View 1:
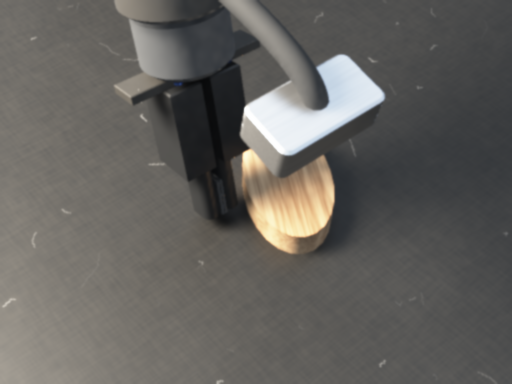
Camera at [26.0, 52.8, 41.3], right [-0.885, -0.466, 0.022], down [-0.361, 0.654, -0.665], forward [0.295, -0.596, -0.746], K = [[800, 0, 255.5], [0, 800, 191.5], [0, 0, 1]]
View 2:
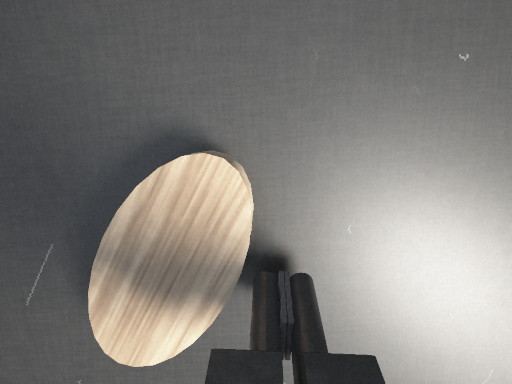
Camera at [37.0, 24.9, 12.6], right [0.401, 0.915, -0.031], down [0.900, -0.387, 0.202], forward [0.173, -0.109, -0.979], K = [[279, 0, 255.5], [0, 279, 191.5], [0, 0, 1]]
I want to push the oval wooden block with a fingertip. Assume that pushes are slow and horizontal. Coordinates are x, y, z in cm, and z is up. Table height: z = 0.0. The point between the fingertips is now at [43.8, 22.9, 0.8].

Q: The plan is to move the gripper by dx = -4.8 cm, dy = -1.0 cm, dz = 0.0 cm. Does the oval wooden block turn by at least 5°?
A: Yes
